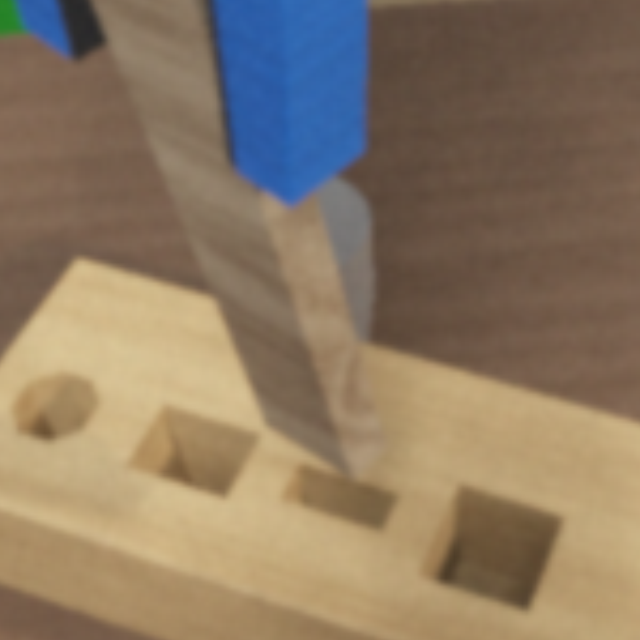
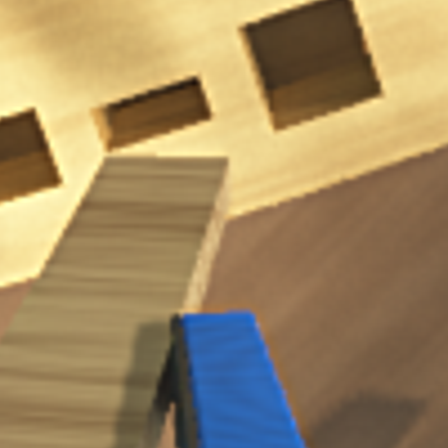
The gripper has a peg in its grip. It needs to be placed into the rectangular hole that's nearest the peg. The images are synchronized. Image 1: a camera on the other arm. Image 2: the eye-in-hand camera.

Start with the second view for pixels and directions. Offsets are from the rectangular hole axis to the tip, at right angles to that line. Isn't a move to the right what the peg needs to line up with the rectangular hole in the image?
No
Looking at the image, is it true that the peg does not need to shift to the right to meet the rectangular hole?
Yes
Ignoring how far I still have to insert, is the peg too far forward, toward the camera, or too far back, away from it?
It's too far back.
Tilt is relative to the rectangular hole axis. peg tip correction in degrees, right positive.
-7
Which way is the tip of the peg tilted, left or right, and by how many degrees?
Right, 7 degrees
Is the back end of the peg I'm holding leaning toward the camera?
No.
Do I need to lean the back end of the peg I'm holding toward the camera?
Yes.
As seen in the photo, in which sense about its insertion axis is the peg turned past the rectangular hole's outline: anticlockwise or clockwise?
clockwise
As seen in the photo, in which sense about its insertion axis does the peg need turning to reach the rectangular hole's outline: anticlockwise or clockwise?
anticlockwise
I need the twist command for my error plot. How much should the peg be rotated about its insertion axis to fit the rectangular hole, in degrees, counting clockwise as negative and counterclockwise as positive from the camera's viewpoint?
19°
